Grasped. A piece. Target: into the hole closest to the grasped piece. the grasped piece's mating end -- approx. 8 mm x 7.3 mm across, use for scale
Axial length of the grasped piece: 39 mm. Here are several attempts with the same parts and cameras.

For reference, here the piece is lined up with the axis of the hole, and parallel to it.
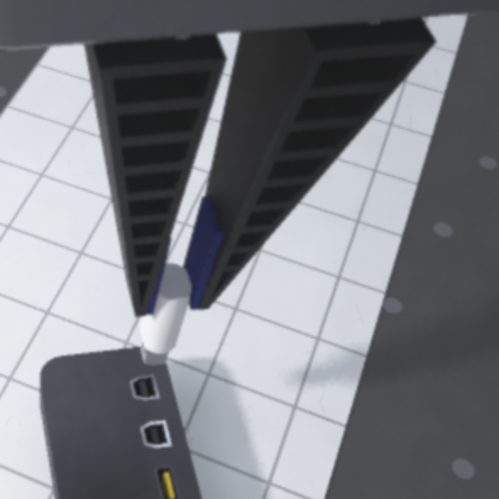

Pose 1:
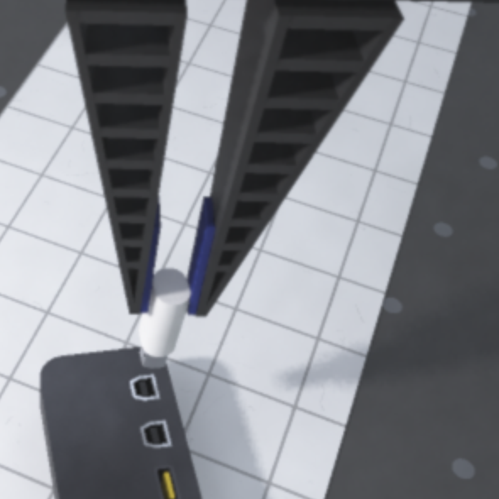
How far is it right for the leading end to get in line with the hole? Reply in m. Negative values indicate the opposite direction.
0.0001
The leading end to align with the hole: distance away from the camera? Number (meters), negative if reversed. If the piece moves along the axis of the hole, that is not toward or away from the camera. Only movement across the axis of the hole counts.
-0.0002
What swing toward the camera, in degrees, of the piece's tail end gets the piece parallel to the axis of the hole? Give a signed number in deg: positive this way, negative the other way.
0
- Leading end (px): [151, 358]
